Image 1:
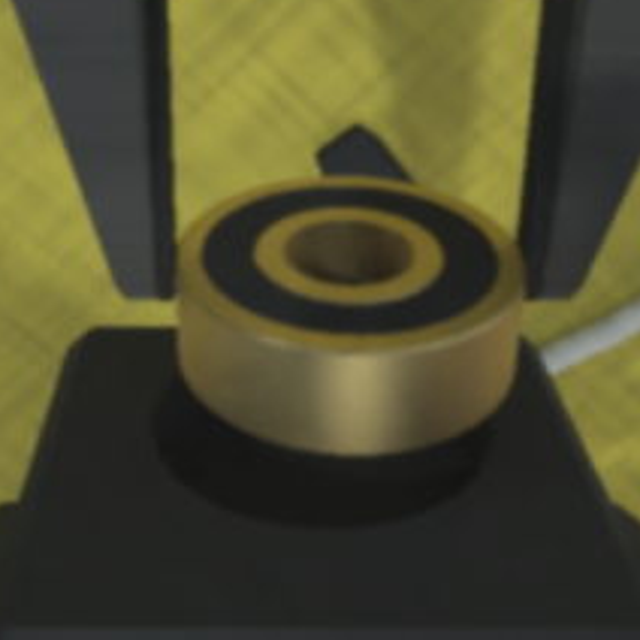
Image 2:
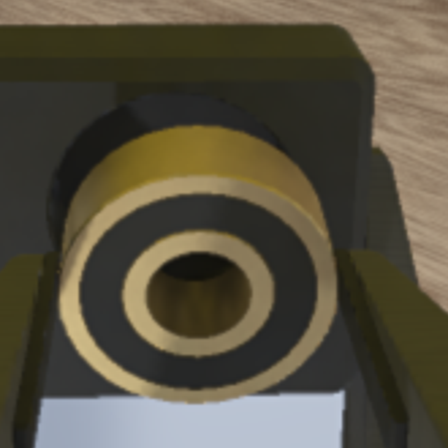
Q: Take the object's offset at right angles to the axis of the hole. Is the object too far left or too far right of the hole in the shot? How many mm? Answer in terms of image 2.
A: Right, 2.2 mm
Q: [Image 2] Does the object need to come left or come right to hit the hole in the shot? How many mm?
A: Left, 2.2 mm
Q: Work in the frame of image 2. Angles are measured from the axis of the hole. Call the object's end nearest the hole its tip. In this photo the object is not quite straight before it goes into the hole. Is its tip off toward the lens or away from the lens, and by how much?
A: Toward the lens, 5°
